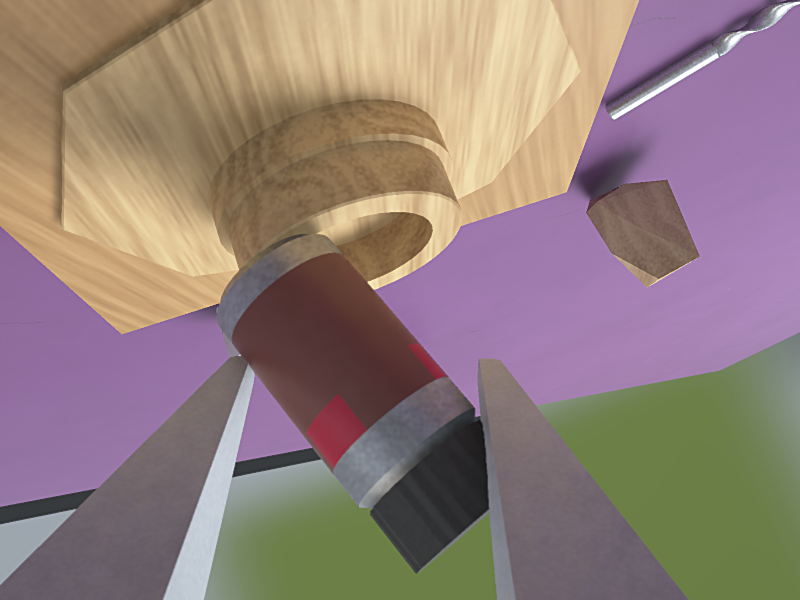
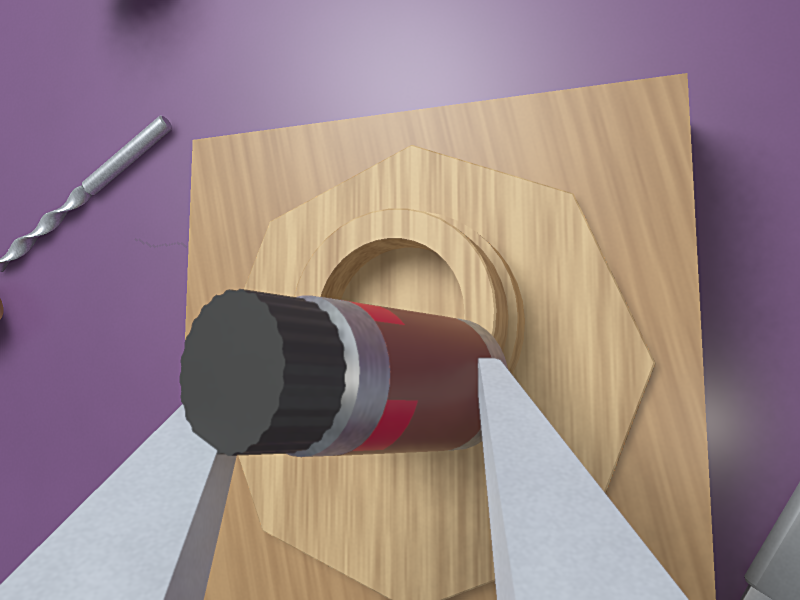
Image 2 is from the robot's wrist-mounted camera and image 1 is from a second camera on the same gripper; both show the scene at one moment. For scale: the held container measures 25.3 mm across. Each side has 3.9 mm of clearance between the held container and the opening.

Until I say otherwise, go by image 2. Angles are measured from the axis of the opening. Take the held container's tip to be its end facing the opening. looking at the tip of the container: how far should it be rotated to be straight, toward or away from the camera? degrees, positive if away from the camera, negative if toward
+20°
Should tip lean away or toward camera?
away
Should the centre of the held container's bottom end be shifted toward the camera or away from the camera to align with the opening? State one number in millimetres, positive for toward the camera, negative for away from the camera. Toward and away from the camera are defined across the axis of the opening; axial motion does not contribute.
-20.4
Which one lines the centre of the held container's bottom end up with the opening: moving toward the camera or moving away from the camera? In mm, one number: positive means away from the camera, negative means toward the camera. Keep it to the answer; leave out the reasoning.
+20.4
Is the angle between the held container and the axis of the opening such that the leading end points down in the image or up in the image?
up
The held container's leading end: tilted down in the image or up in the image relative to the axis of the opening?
up
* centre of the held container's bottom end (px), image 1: [269, 275]
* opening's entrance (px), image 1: [355, 255]
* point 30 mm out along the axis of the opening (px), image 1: [403, 392]
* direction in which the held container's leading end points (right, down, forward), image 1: [-0.63, -0.73, 0.27]
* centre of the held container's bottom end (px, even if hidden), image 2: [460, 384]
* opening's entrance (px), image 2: [388, 314]
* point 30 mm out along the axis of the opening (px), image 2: [328, 294]
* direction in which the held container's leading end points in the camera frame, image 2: [0.65, 0.11, 0.76]
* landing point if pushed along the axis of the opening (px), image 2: [466, 385]
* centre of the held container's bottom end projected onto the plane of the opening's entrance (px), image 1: [262, 251]
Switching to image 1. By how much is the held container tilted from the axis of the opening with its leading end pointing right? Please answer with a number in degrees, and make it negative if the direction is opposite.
-20
